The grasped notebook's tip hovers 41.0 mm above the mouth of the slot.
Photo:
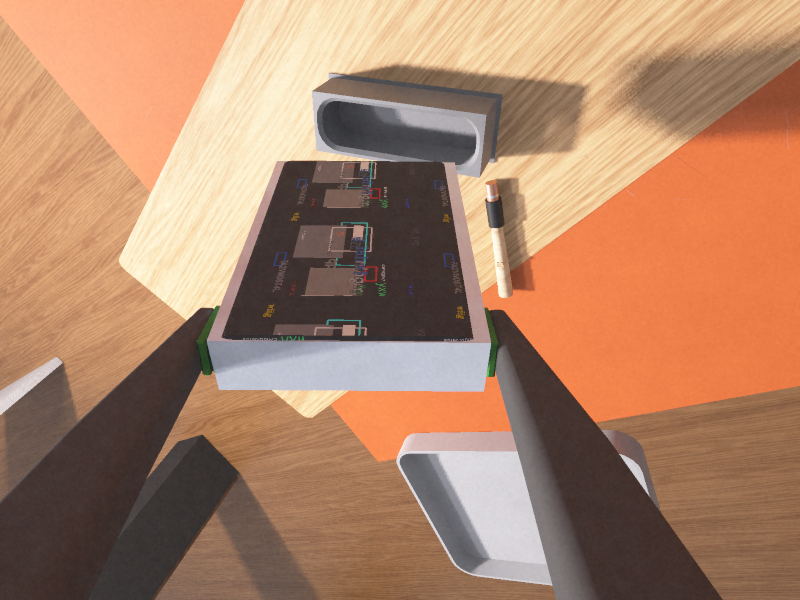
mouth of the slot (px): (394, 134)
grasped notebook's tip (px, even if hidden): (365, 181)
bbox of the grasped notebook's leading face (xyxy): [277, 161, 451, 201]
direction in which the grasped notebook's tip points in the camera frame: [0.00, -0.61, 0.79]
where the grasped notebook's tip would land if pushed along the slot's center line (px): (397, 146)
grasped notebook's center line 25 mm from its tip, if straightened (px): (341, 207)
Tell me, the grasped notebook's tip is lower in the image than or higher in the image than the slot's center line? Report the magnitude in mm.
6 mm lower
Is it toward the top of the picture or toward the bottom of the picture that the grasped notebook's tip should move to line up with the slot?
up
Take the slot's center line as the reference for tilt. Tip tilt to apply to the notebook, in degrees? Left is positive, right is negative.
-21°
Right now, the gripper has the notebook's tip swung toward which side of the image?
Left
